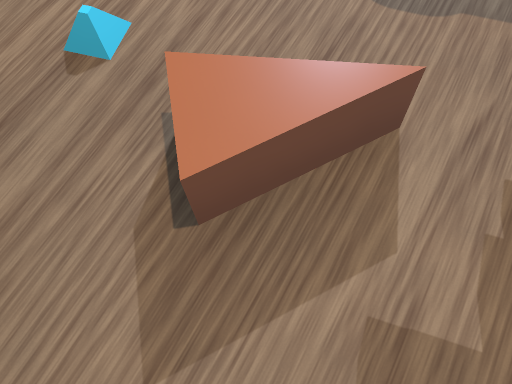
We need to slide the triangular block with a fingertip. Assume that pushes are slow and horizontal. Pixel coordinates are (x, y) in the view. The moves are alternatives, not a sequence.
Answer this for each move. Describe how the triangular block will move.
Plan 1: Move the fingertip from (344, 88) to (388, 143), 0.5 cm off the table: It slides, and turns clockwise by about 20° (seen from above).
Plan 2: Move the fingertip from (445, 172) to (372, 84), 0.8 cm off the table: It slides, and turns counterclockwise by about 30° (seen from above).
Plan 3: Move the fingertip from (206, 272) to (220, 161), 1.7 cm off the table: It slides, and turns clockwise by about 25° (seen from above).
